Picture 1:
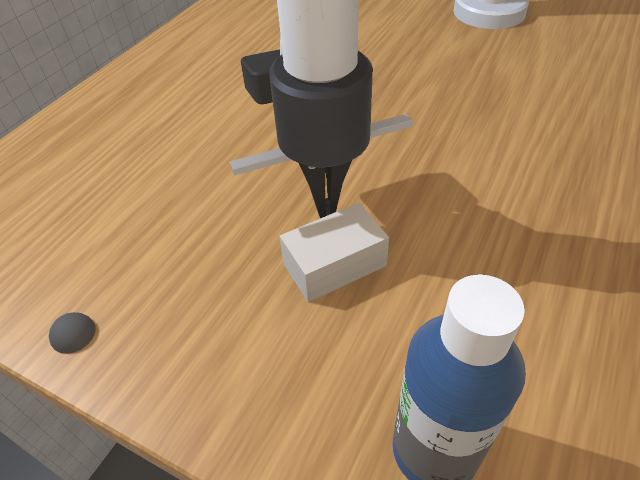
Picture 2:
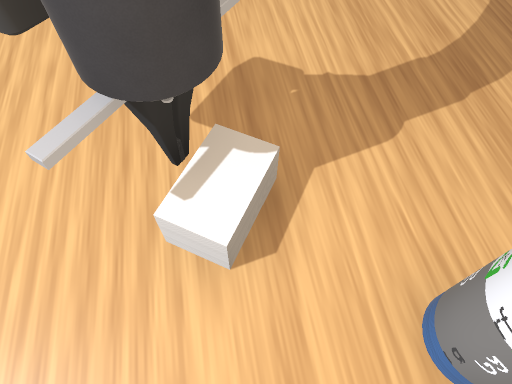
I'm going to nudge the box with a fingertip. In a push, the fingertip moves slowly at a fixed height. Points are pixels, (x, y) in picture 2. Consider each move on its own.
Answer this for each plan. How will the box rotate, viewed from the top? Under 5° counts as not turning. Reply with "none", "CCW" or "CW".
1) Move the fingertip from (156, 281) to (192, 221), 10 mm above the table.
CW
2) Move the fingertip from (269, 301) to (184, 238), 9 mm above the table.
CW
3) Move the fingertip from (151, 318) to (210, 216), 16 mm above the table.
none
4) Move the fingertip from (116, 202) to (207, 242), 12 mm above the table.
CCW
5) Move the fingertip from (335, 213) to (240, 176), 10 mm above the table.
CCW
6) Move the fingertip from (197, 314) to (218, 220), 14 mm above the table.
none
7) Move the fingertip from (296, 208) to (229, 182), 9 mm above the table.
CCW
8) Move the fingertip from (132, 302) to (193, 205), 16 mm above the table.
CW
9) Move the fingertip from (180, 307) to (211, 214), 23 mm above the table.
none
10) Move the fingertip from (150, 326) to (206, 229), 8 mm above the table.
none
